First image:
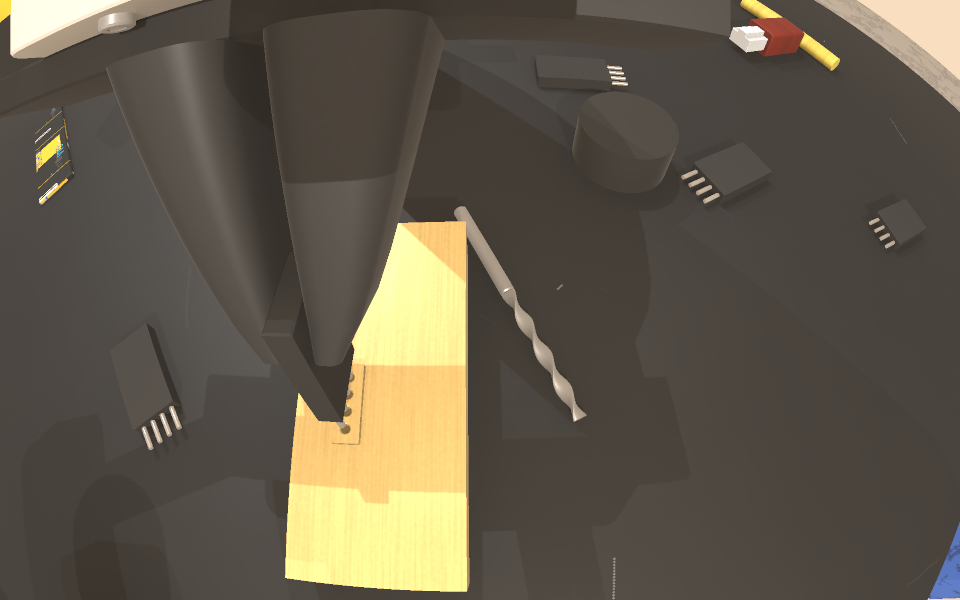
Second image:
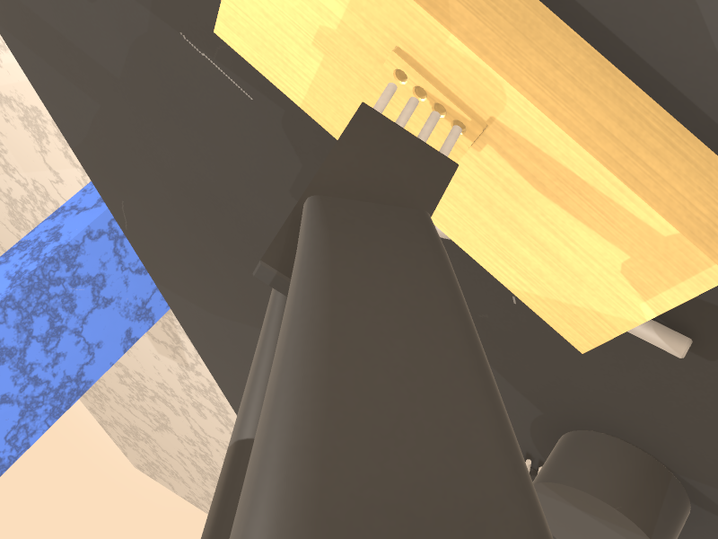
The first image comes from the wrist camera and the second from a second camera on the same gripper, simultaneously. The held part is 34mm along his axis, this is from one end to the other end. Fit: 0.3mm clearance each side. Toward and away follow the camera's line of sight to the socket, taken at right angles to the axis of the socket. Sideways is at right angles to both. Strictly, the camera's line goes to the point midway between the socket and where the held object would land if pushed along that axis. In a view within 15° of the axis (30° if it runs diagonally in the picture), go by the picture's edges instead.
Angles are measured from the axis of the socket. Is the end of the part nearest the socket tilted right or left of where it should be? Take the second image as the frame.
left
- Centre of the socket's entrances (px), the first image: (347, 402)
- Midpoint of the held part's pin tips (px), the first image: (345, 400)
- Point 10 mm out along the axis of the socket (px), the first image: (332, 387)
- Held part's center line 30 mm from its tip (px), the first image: (297, 305)
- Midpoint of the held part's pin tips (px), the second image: (425, 107)
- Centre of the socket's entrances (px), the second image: (429, 101)
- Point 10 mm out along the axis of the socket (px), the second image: (388, 145)
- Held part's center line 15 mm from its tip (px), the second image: (377, 187)
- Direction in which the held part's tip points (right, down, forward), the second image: [0.44, -0.77, 0.45]
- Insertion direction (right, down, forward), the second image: [0.58, -0.66, 0.47]
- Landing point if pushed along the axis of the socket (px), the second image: (430, 102)
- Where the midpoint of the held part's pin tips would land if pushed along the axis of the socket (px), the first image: (347, 401)
